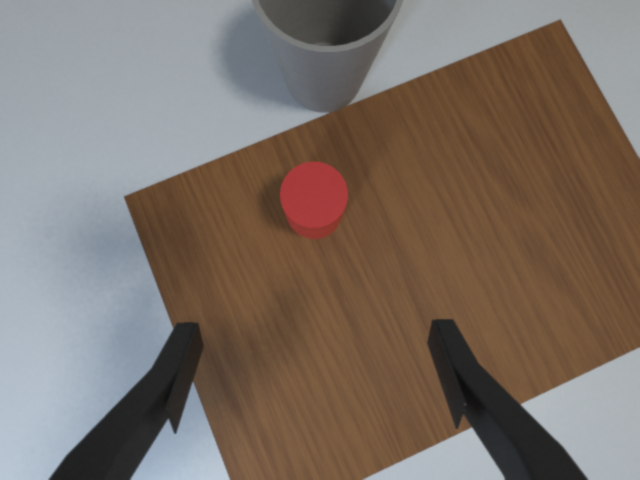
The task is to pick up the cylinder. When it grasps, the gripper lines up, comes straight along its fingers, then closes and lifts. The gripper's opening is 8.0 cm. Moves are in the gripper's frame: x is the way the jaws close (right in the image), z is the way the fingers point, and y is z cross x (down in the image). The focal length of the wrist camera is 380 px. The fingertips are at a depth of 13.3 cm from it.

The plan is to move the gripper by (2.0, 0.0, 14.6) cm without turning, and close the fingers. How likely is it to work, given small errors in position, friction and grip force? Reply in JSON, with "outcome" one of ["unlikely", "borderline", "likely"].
{"outcome": "borderline"}
